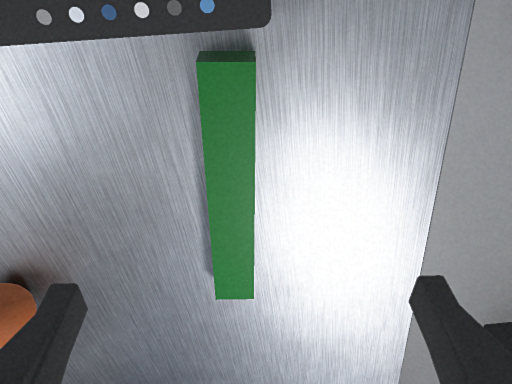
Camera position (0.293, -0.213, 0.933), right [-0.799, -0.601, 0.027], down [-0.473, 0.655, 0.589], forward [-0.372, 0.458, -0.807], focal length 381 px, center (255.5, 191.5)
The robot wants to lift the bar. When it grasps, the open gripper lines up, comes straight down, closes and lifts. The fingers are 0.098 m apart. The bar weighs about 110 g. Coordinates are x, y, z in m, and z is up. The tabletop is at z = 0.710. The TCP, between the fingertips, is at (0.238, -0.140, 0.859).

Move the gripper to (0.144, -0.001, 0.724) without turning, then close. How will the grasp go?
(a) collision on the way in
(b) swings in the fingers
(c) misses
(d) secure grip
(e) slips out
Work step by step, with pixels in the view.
Open fingertips: (180, 295) and (297, 293)
Their height above the table: 0.014 m
Way in: clear.
The fingers overlap it by 0.006 m from their tips.
Width at the pads: 0.031 m
Once gripped, the pads press on it head-on.
Weight: about 110 g
Center of mass: (231, 198), 0.097 m horizontally from the middle of where it's gripped
The pads can hold that.
Answer: d

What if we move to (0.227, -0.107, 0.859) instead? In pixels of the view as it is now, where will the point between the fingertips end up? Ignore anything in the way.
(219, 355)

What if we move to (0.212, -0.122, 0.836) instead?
(275, 295)

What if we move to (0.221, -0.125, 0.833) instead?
(261, 277)

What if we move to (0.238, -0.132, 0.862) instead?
(233, 316)

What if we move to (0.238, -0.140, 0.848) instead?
(248, 266)

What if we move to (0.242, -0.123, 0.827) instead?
(213, 247)
